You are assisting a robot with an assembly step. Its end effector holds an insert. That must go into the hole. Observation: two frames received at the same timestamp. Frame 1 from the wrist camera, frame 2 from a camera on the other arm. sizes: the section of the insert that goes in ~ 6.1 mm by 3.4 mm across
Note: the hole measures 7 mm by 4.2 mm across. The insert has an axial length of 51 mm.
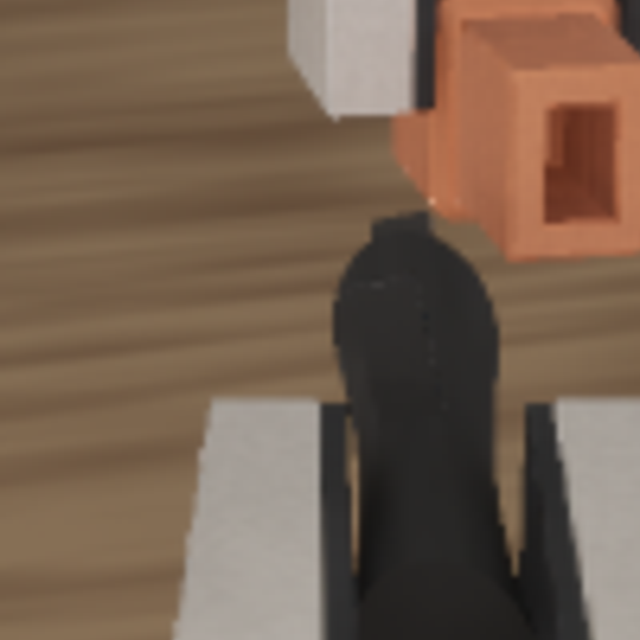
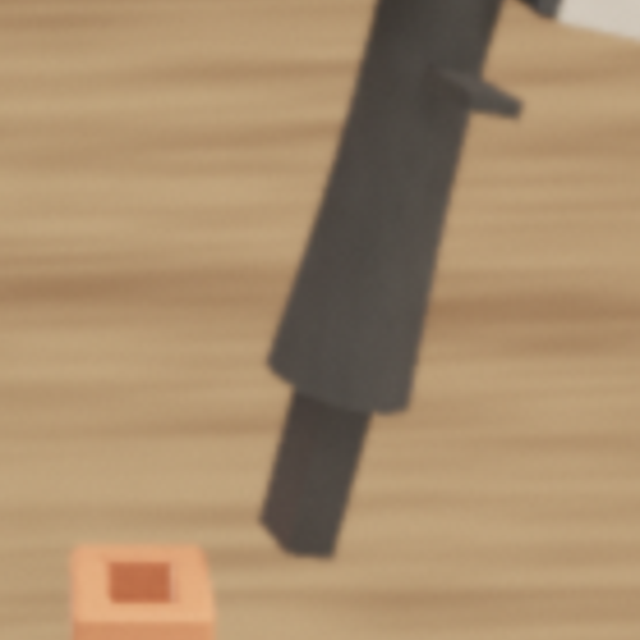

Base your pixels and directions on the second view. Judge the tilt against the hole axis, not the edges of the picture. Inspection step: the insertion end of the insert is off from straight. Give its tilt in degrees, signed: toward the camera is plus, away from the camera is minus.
4.3°
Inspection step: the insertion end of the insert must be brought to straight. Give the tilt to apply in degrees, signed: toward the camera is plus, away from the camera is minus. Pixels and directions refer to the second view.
-4.3°
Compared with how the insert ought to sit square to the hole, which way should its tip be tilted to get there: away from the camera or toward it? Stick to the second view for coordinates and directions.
Away from the camera
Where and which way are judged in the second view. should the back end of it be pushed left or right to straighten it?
left
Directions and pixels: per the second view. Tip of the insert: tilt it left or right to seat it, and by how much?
Right by 11.3°
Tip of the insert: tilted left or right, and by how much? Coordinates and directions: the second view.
Left by 11.3°
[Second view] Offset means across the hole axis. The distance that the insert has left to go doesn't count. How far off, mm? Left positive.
-10 mm
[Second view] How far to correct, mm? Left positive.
10 mm
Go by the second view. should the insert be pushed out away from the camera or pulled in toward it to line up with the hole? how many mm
pulled in toward the camera, 6 mm
